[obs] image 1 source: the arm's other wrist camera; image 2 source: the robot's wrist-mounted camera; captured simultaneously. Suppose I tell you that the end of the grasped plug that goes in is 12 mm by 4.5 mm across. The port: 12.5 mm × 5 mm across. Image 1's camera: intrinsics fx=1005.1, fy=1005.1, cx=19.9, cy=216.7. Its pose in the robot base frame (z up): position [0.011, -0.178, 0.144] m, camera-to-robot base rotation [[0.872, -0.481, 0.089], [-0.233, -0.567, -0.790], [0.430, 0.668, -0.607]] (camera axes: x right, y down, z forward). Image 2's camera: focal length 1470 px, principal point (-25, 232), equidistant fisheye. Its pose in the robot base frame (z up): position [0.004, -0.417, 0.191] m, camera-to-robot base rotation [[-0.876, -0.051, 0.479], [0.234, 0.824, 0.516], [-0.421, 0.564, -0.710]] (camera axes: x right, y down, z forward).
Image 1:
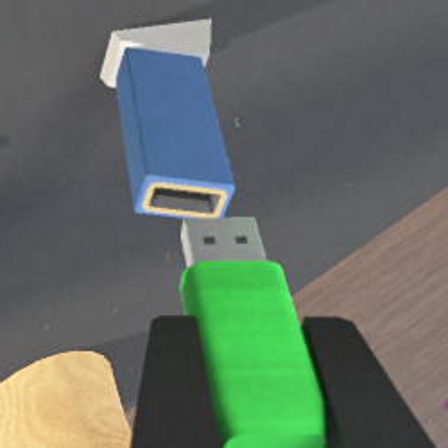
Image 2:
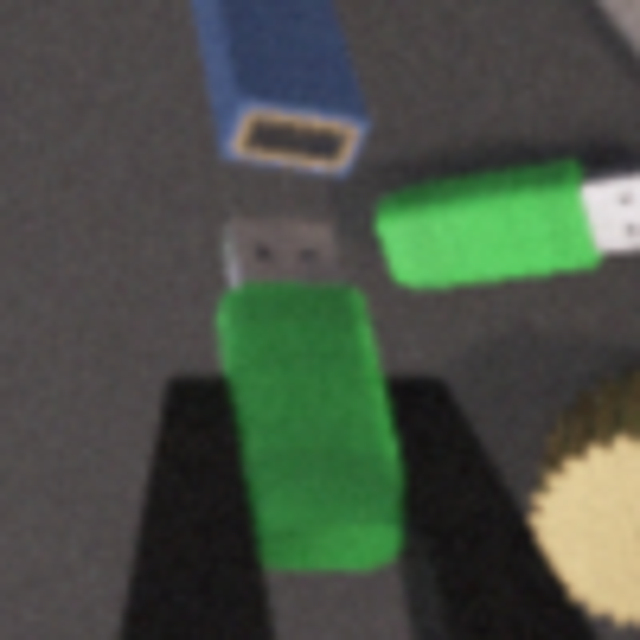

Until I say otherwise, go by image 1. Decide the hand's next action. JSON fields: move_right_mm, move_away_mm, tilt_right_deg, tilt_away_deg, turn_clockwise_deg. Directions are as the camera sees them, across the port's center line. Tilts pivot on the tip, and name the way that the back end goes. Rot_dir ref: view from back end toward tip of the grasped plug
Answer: {"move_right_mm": -4.6, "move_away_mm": 3.6, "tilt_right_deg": -1, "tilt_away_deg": 0, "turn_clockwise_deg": 9}
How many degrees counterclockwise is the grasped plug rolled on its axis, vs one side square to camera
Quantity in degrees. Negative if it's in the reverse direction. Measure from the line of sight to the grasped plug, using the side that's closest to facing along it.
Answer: -19
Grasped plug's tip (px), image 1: (217, 226)
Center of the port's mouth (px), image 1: (184, 200)
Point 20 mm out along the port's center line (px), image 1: (200, 281)
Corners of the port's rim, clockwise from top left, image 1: (154, 186), (221, 194), (213, 214), (147, 206)
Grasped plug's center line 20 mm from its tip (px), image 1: (239, 315)
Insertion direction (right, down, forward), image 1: [-0.02, -0.68, 0.73]
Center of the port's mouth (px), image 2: (296, 140)
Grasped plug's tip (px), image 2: (277, 234)
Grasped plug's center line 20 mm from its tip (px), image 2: (299, 361)
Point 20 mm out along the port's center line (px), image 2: (323, 255)
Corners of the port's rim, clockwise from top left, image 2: (253, 116), (350, 132), (337, 163), (241, 148)
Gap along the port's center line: 11.6 mm
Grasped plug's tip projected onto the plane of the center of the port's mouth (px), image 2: (263, 169)
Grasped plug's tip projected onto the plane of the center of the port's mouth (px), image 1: (206, 180)
